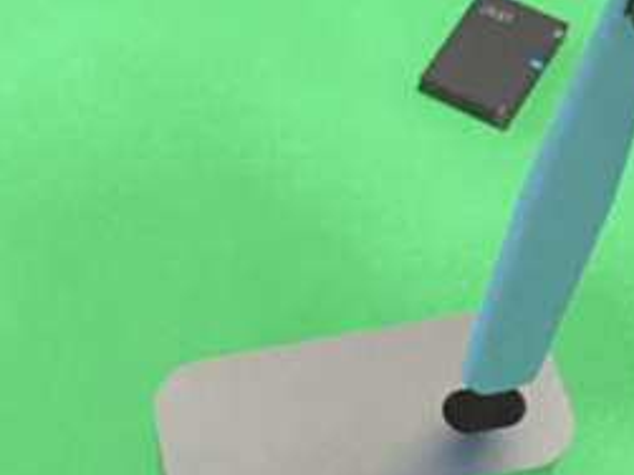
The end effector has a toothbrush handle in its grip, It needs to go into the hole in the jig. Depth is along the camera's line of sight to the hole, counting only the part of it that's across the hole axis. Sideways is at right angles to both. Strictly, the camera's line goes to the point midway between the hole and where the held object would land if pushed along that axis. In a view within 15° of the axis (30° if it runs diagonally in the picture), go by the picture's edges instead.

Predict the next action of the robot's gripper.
It's lined up and straight, so slide it straight in.
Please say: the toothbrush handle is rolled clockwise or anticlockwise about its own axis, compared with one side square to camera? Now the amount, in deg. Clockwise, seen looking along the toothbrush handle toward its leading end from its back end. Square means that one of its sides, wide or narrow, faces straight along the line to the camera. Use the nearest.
anticlockwise, 36°
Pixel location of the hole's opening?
(484, 408)
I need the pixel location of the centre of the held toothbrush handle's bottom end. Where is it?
(494, 380)
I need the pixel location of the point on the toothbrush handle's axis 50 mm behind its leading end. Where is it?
(559, 215)
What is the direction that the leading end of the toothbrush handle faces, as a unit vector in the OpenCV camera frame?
[0.01, 0.53, 0.85]
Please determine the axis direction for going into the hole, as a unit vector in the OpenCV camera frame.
[0.01, 0.53, 0.85]
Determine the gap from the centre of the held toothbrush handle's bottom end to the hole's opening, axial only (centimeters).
1.04 cm
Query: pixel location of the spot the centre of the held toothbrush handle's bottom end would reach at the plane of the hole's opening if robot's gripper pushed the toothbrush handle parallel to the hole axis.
(484, 408)
